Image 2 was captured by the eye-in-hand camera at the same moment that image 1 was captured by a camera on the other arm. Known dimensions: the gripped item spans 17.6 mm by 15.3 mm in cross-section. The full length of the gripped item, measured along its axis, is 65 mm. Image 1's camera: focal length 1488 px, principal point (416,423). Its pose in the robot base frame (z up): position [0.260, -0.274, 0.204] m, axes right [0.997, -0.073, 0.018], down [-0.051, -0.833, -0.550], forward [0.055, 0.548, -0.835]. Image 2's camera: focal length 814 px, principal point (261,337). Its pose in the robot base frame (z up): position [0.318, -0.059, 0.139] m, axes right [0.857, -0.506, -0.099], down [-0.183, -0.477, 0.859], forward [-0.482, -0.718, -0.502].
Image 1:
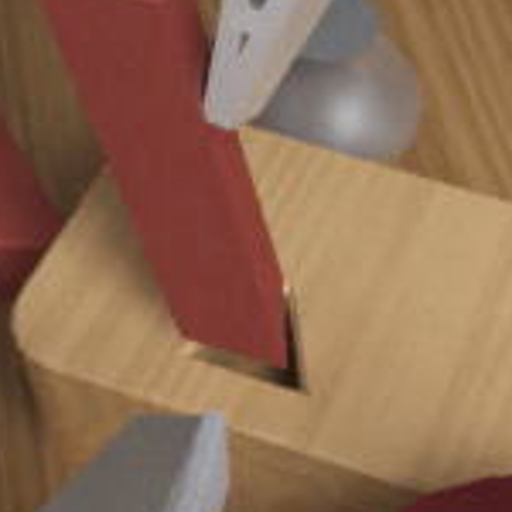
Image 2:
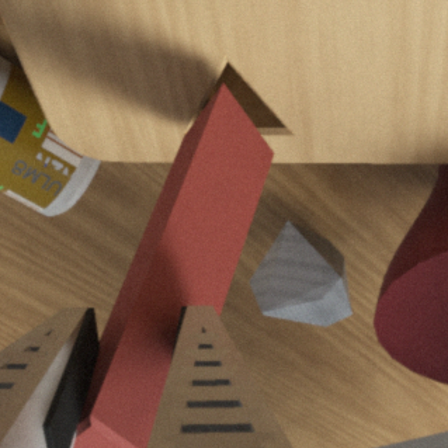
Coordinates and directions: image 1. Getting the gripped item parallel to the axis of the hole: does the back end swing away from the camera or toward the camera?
Toward

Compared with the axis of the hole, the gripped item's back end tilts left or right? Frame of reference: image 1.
Left

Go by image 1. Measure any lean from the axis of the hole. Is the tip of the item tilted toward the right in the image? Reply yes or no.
yes

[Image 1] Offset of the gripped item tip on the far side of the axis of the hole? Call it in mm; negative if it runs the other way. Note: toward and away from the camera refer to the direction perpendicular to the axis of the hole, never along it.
0.2

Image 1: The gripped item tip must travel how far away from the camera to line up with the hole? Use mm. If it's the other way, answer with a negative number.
-0.2

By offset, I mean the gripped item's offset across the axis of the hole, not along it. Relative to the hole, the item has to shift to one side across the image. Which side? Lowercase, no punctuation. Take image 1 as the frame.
right
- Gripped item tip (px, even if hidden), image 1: (251,331)
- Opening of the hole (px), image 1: (259,342)
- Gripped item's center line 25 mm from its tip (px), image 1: (208,210)
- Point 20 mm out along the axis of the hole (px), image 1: (248,254)
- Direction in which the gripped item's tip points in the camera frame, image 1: [0.14, 0.58, 0.80]
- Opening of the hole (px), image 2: (234,110)
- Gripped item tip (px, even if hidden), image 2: (228,121)
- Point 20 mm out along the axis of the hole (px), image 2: (220,195)
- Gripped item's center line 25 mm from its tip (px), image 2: (187,229)
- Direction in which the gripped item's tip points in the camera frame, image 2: [0.26, -0.85, 0.46]
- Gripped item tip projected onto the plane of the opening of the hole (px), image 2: (230,111)
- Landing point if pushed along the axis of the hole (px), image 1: (253,342)

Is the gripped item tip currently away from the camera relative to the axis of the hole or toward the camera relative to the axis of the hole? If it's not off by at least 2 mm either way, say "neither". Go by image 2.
neither

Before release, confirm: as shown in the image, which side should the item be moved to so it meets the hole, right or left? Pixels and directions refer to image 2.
Right

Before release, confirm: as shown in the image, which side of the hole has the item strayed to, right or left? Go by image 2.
Left
